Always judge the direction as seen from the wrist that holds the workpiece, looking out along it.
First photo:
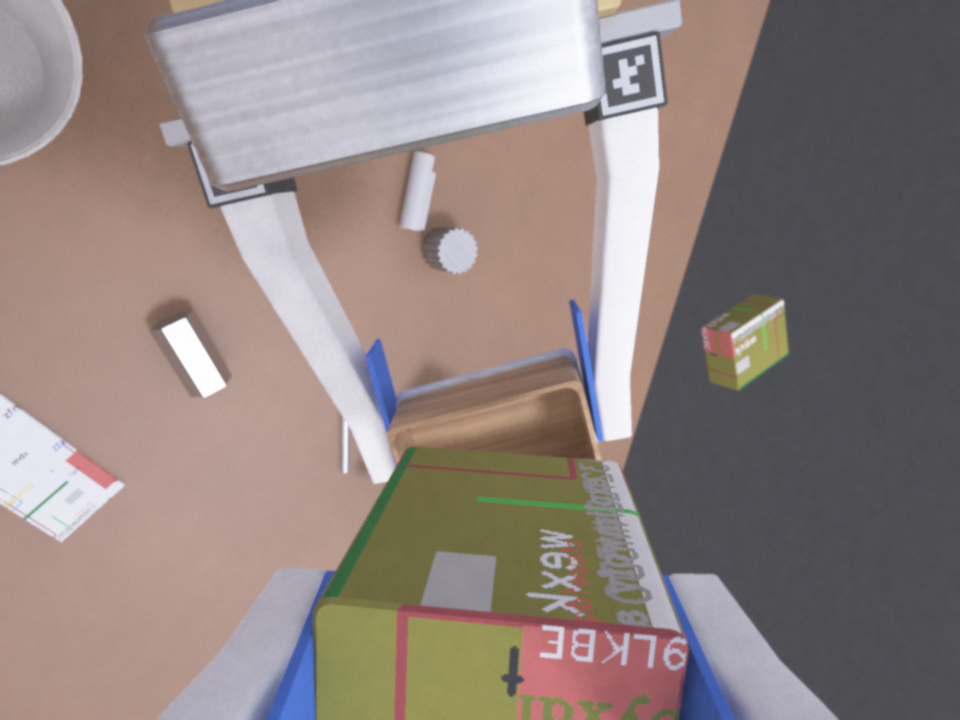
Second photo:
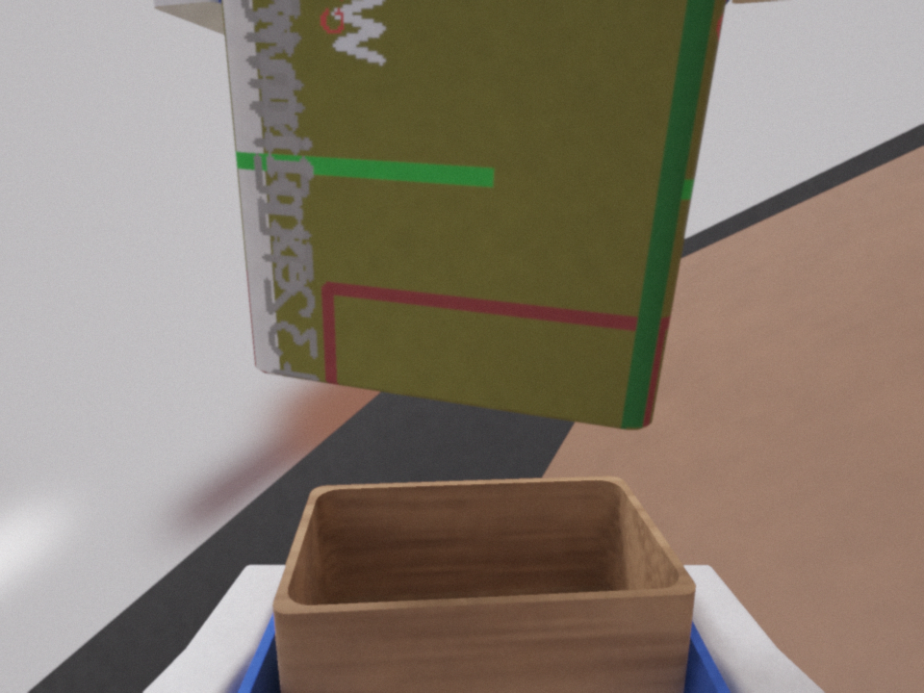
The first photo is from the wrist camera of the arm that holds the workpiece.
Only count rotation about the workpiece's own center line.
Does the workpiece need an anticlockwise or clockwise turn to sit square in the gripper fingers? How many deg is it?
Anticlockwise, 2°
